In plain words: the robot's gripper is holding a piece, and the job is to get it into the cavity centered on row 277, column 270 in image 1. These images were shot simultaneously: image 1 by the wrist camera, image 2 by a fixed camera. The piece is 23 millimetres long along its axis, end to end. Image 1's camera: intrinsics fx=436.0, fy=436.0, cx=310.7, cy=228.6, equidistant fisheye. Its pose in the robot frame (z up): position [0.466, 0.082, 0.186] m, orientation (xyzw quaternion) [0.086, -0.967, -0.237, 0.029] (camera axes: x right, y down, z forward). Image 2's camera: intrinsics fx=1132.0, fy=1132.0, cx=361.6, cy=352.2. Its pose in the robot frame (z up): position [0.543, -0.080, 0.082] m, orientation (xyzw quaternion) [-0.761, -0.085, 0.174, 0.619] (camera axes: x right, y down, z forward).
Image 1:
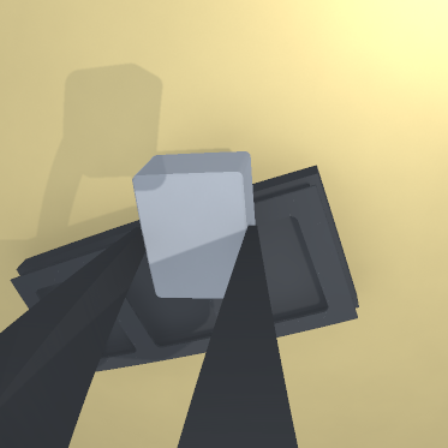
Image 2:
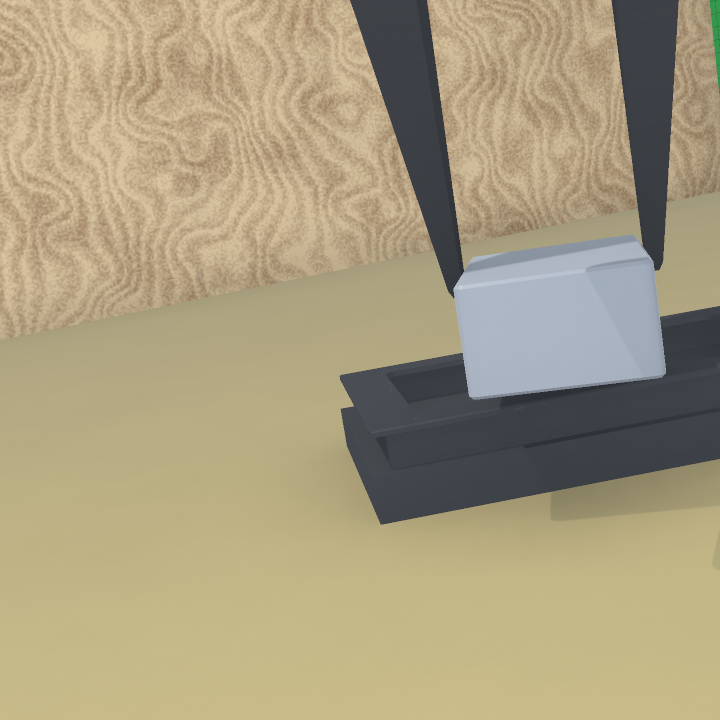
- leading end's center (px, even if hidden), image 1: (206, 213)
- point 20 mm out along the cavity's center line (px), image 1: (267, 304)
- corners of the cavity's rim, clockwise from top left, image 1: (206, 240), (295, 214), (329, 310), (249, 329)
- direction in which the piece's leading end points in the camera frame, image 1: [-0.01, -0.46, 0.89]
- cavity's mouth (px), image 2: (476, 376)
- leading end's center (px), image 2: (565, 363)
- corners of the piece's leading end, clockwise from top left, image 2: (486, 351), (644, 331), (663, 377), (472, 400)
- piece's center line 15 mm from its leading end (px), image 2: (556, 296)
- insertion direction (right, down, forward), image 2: [0.16, 0.97, 0.17]
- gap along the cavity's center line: 0.009 m
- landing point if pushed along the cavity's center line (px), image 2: (570, 400)
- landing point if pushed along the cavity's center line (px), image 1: (210, 204)
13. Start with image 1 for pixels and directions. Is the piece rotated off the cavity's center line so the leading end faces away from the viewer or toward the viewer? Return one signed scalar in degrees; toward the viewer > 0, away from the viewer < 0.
0
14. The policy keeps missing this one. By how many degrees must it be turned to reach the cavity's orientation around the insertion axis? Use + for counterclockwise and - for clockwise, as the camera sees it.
16°
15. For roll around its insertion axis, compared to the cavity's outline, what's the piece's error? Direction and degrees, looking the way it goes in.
Clockwise 16°
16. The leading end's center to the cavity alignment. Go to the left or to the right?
right
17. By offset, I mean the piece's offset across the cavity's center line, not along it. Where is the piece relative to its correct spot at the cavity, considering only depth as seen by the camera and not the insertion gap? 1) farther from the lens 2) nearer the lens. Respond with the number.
2
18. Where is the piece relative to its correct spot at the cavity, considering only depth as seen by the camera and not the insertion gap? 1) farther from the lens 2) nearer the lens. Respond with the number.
2
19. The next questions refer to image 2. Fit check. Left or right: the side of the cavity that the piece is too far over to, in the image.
Right
